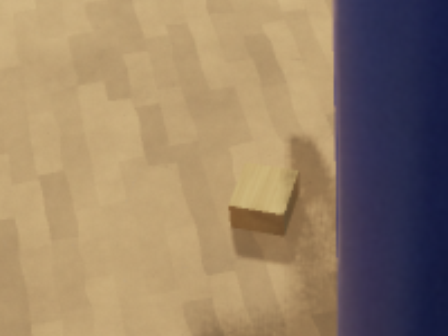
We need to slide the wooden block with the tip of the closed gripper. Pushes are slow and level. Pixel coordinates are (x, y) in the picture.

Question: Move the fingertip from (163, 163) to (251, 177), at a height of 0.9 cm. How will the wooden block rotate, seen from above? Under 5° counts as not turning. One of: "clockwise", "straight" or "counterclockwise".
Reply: clockwise
